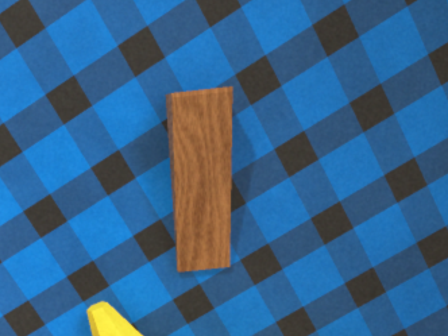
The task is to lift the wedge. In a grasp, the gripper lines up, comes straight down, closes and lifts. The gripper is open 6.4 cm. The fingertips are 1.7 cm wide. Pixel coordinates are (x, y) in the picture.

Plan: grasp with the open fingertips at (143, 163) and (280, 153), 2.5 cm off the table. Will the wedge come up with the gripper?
No
